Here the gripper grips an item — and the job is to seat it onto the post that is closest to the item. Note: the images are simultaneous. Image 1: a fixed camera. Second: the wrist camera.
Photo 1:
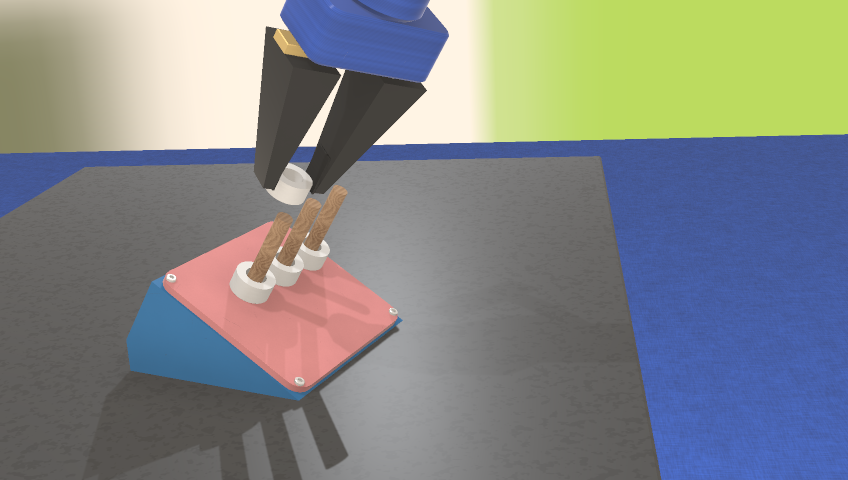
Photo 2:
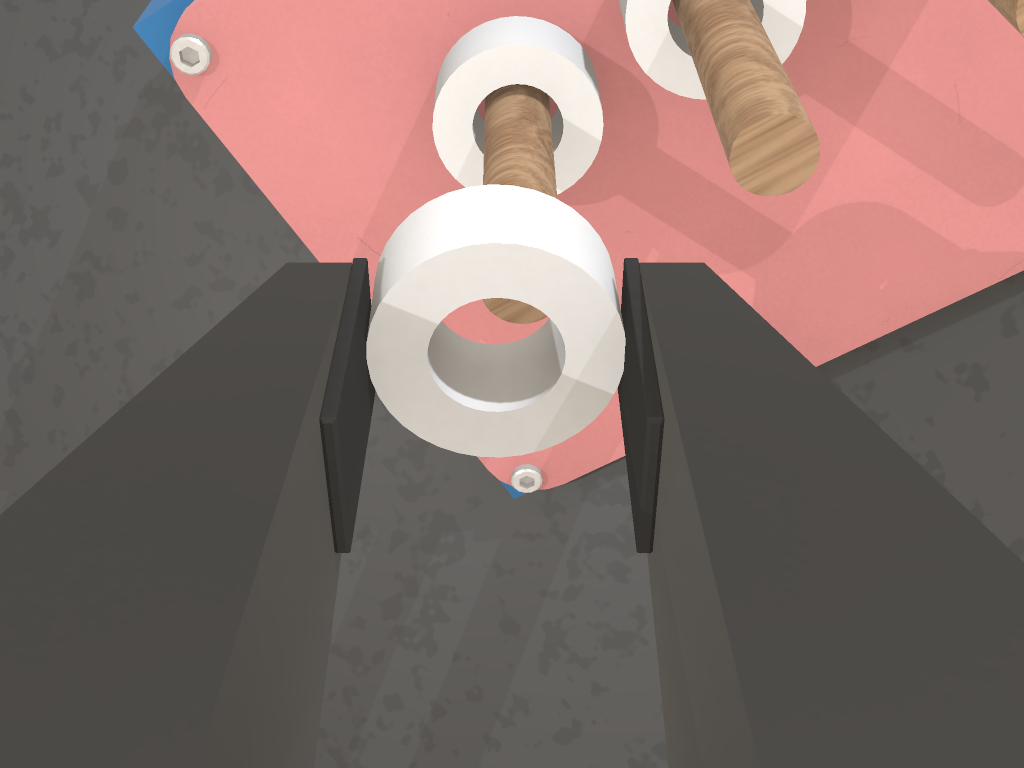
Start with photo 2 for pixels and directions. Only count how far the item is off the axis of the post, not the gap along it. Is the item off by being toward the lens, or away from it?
Toward the lens, 8 mm.
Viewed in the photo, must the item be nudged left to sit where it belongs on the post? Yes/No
No
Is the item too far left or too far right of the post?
left
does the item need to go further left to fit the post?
no
